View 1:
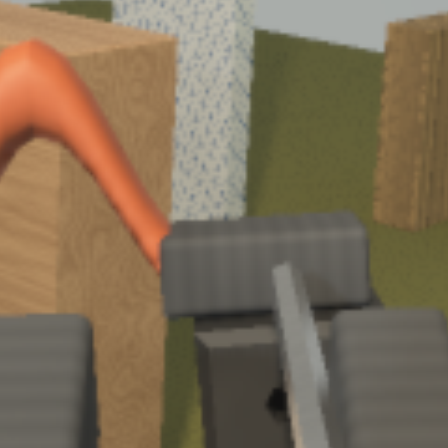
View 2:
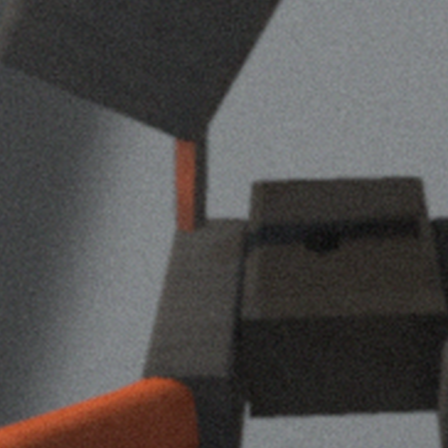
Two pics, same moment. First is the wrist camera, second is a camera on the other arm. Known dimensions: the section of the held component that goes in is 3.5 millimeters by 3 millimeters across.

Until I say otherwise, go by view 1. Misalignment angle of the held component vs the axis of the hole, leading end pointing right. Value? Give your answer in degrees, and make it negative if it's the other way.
0
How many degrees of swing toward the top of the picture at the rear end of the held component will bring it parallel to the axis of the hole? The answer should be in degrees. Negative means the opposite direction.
5
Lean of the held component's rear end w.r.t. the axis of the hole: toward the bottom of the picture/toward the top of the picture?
down
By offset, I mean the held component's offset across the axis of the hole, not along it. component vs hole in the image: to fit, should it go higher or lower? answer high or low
low
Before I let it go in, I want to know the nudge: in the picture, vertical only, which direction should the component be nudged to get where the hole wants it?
Down
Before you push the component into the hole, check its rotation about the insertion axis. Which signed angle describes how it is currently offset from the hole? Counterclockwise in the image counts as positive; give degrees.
+16°
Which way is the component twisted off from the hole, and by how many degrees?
Counterclockwise, 16°
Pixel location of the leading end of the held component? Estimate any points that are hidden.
(285, 278)
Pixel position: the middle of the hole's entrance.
(285, 404)
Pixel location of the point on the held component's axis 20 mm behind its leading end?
(298, 343)
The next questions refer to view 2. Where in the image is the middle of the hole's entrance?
(322, 241)
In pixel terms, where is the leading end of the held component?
(190, 222)
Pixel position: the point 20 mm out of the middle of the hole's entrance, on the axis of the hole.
(319, 76)
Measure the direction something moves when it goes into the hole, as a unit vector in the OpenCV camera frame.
[0.00, 0.86, 0.51]
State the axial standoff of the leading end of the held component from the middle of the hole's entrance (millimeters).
2
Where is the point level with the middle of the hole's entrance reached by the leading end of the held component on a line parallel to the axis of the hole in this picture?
(192, 238)
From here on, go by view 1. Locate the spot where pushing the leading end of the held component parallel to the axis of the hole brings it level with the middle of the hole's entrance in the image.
(284, 274)
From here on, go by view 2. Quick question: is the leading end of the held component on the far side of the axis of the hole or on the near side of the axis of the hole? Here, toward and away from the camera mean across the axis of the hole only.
far side
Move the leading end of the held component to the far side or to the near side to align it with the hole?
near side
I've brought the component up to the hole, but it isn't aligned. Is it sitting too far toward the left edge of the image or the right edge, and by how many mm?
The left edge, 13 mm
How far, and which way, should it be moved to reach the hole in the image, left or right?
13 mm right
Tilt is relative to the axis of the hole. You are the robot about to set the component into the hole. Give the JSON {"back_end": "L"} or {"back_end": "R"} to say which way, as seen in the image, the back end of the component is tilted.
{"back_end": "R"}
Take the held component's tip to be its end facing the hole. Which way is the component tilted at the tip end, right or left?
Left
